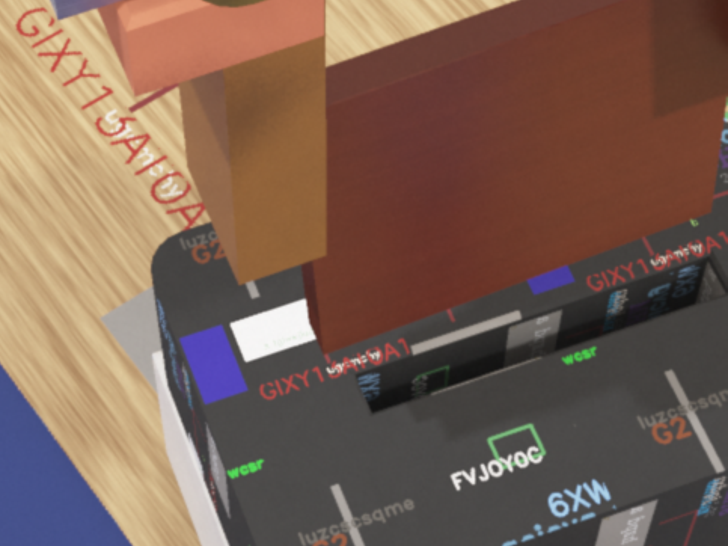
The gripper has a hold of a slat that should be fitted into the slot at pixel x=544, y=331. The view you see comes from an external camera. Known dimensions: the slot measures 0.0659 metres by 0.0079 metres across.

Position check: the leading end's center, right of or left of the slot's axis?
Left
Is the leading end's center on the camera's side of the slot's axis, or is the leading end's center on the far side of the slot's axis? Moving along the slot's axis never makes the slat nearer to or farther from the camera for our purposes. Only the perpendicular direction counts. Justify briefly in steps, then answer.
Leading end at (511, 268), slot at (544, 331)
Gap along the axis ≈ 37.3 mm
Pushed straight in, it lands at (495, 382)
Its miss has a component of 57.7 px towards the camera
Scale that way ≈ 5.18 px/mm
Offset = 57.7 / 5.18 = 11.1 mm
=> Camera's side
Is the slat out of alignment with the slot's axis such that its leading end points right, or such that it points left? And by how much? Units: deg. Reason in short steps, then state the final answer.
Leading end at (511, 268)
50 mm back along its center line: (514, 55)
If it were straight, that would be at (538, 74)
The difference has a component of 26.7 px left
At about 7.54 px/mm, that's 26.7 / 7.54 = 3.5 mm
Its top leans asin(3.5 / 50) = 4° that way, so its leading end points right
=> Right, 4°
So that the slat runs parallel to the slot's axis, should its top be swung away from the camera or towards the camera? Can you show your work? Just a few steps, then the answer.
If it were straight, the slat would be seen about 31° from end-on
It's seen about 35° from end-on
Its top leans 35 - 31 = 4° away from the camera, so its leading end points towards the camera
=> Towards
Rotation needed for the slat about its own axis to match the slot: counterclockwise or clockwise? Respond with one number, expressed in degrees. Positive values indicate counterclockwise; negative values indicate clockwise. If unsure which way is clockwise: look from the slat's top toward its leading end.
-1
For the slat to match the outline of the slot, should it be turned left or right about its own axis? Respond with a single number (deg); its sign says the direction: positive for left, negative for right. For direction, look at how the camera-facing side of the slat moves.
1
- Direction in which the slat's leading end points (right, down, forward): [0.09, 0.57, 0.82]
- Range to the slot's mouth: 36.7 cm
